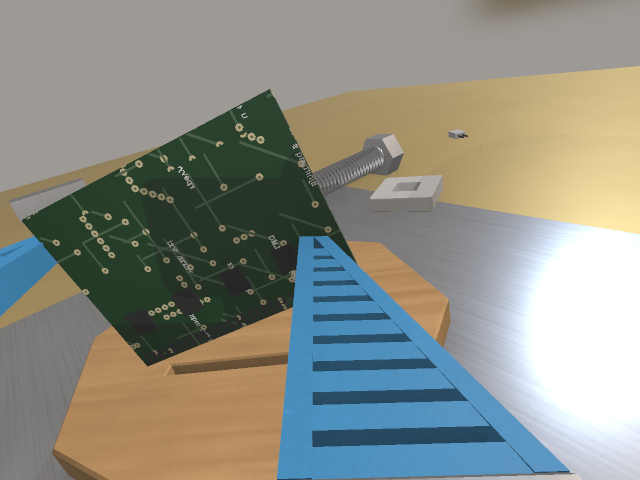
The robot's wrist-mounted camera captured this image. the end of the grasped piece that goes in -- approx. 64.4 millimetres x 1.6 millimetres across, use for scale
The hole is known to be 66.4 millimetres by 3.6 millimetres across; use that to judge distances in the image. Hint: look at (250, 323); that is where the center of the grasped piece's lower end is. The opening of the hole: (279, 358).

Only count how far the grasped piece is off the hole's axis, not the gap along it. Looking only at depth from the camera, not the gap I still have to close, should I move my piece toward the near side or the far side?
Toward the near side.
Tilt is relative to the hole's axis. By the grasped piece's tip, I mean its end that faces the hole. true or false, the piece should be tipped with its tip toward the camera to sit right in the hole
false
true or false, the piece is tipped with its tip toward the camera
true
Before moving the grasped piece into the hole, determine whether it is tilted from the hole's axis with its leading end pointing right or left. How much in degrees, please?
right, 13°
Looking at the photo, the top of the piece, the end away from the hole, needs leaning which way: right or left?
right
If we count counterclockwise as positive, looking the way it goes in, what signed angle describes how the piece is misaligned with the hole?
5°
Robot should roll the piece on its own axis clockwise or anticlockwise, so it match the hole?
clockwise
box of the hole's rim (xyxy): [165, 341, 402, 374]
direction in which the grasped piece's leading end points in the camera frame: [0.43, 0.82, 0.38]
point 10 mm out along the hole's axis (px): (269, 330)
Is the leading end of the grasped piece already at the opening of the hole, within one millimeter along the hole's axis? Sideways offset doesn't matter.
no
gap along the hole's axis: 13 mm
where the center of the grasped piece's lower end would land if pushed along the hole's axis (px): (262, 359)
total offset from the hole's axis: 5 mm
